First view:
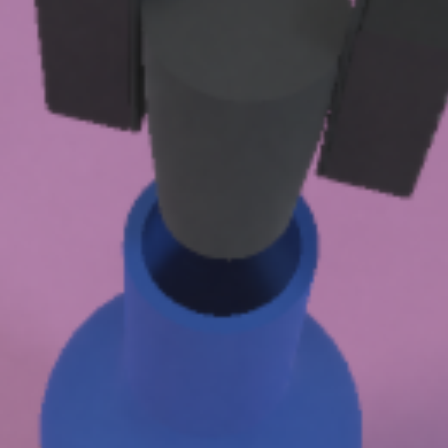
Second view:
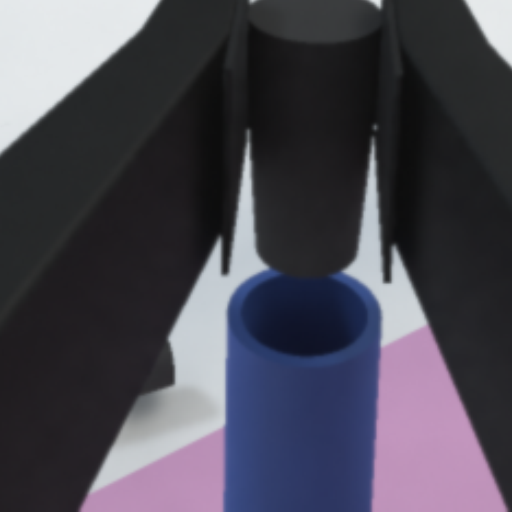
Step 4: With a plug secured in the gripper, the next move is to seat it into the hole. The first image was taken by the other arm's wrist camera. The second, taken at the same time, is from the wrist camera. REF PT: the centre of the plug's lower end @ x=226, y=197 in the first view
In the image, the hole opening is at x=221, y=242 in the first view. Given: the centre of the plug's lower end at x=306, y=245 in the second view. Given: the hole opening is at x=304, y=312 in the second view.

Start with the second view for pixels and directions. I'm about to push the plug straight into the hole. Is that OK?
Yes. It's lined up and straight, so slide it straight in.
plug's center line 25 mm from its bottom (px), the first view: x=242, y=46
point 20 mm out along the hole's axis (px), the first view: x=232, y=140
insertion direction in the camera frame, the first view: [0.00, 0.35, 0.94]
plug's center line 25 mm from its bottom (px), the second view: x=313, y=53
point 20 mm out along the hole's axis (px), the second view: x=309, y=165
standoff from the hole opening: 9.3 mm
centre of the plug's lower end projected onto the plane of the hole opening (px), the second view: x=304, y=312
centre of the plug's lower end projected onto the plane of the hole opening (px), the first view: x=221, y=241
